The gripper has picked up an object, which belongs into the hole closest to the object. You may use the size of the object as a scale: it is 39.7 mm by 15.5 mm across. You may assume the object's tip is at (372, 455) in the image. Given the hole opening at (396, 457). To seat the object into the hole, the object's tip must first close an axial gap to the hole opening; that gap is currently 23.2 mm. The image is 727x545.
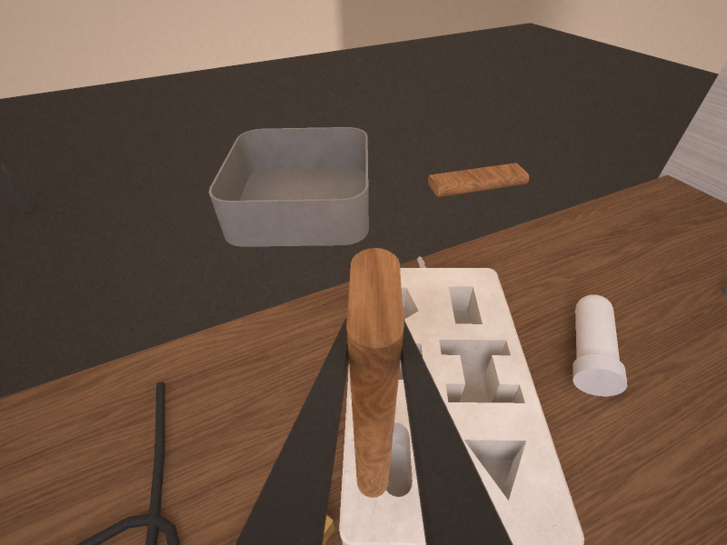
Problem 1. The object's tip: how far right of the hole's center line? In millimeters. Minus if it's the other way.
-13.0

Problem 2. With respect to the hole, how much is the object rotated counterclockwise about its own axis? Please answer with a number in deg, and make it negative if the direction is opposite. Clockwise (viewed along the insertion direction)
0

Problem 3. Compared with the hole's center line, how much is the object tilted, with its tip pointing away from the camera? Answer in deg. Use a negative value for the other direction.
-1

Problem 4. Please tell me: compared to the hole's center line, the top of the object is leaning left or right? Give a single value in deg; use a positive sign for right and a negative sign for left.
0

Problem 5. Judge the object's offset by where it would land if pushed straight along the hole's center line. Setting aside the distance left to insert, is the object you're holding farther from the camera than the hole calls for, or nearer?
Nearer

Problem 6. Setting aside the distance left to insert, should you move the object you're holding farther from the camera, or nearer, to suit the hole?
Farther

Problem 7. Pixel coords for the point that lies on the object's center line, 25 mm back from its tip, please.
(373, 434)

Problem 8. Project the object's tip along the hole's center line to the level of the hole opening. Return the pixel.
(372, 471)

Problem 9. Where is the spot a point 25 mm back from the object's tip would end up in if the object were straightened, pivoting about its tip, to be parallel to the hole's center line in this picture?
(372, 434)
